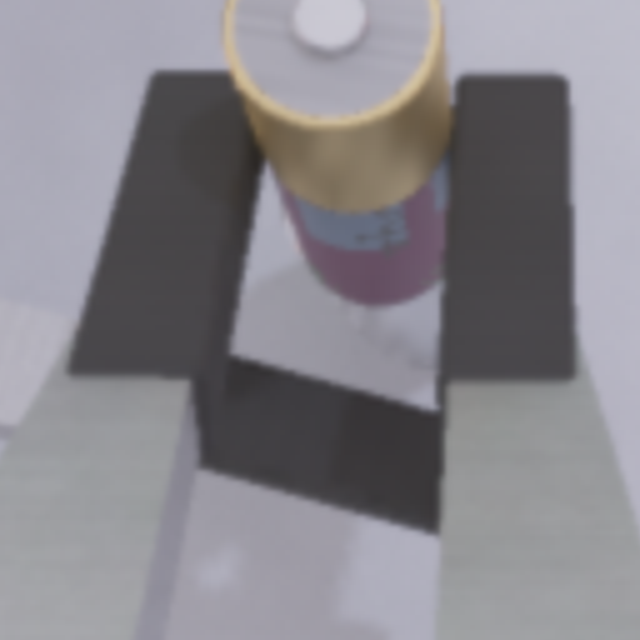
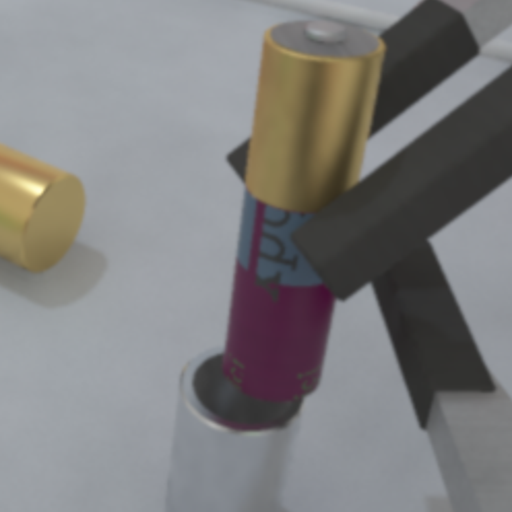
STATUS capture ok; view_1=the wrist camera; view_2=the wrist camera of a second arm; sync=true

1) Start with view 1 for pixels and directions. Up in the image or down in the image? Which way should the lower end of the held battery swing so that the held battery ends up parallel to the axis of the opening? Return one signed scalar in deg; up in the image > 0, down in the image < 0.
-2
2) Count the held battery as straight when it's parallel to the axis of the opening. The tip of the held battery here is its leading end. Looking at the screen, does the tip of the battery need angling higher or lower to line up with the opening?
Lower
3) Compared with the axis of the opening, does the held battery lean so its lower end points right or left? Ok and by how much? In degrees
Left, 7°
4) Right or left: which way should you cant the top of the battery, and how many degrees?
Left, 7 degrees
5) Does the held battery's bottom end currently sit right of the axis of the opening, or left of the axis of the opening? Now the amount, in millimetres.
Right, 0.4 mm
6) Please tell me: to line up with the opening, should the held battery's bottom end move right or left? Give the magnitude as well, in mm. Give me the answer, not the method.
Left, 0.4 mm
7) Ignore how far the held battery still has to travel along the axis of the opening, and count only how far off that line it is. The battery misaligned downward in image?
Yes
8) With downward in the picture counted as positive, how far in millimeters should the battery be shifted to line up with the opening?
-4.3 mm
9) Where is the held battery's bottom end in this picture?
(380, 228)
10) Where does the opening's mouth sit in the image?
(379, 187)
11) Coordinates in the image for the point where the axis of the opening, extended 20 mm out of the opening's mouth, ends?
(331, 107)
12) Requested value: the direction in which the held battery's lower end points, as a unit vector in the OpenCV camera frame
[0.00, 0.27, 0.96]
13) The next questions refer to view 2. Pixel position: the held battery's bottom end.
(271, 373)
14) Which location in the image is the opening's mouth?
(243, 386)
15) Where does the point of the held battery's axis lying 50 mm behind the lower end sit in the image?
(324, 37)
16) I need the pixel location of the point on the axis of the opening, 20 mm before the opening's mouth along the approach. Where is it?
(262, 280)
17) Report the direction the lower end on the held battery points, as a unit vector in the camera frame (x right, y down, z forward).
[-0.04, 0.83, 0.55]
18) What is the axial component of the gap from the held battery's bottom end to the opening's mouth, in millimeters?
1.3 mm
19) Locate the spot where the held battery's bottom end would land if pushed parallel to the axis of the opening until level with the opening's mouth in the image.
(269, 379)
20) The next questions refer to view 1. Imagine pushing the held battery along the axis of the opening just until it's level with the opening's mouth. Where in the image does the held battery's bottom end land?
(383, 233)
